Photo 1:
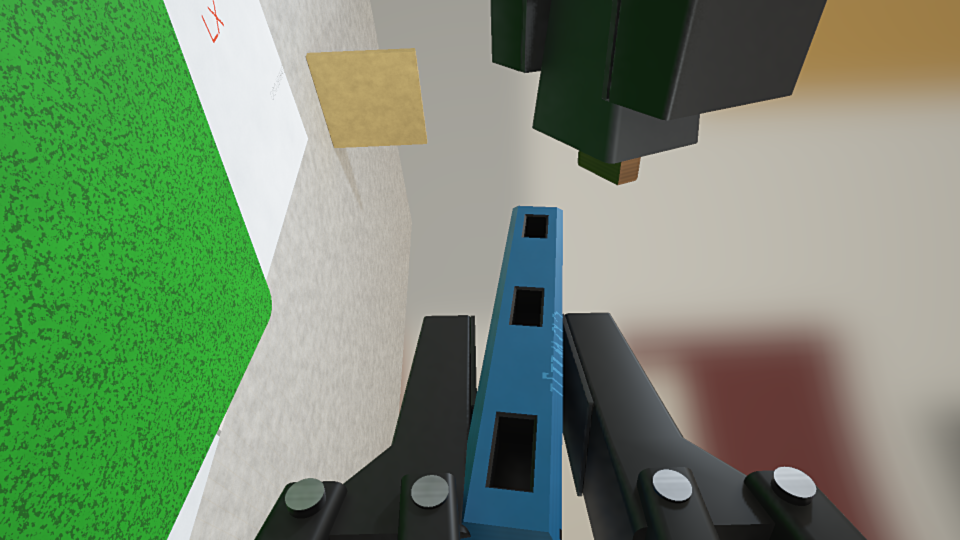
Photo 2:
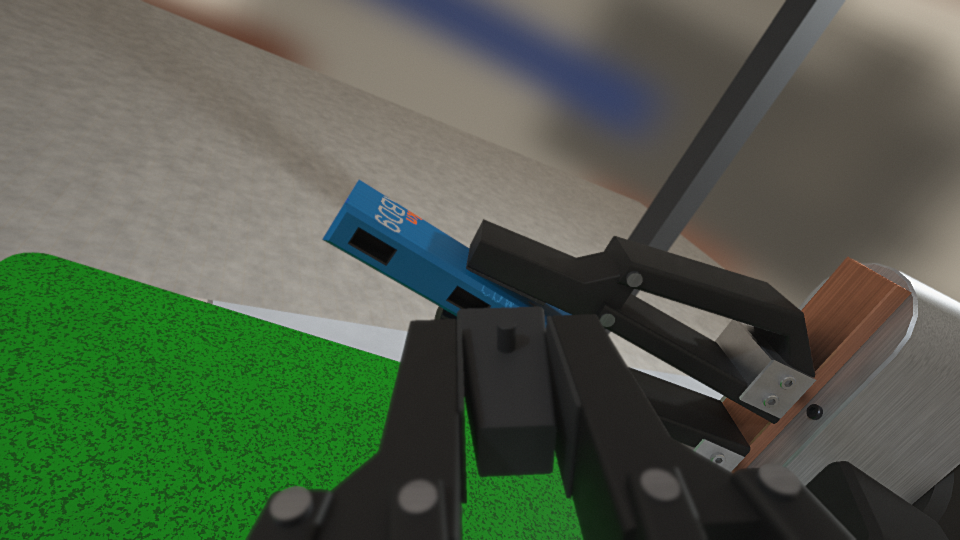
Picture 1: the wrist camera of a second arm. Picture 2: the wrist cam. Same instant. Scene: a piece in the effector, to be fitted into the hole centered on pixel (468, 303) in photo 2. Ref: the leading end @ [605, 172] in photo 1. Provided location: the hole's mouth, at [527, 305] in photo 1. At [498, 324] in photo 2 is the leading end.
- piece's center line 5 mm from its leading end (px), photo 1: [609, 142]
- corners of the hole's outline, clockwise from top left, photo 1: [516, 287], [542, 289], [540, 325], [511, 323]
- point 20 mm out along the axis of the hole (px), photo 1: [530, 211]
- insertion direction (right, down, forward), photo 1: [0.02, 0.84, 0.54]
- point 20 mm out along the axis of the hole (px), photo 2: [470, 341]
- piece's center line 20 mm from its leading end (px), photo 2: [505, 377]
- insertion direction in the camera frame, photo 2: [-0.05, -0.45, 0.89]
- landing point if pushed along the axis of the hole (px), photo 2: [490, 273]
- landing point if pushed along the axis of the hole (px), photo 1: [589, 308]
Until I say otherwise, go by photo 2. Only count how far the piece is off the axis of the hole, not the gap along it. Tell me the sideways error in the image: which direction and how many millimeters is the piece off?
Right, 7 mm
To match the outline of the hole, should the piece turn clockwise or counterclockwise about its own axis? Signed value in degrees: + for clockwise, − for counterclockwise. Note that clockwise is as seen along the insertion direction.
36
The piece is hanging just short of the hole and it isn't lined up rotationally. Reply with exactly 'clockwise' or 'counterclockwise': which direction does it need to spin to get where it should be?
clockwise
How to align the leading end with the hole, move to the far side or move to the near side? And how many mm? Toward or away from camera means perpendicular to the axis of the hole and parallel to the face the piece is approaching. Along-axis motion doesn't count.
9 mm to the far side
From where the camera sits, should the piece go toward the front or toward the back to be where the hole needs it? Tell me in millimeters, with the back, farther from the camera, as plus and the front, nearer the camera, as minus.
+9 mm
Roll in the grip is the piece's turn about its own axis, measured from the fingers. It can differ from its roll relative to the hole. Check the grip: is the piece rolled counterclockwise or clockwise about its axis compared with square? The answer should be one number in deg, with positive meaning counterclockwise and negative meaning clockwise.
0
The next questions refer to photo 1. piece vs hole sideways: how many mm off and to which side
12 mm, right
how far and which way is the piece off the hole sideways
12 mm right
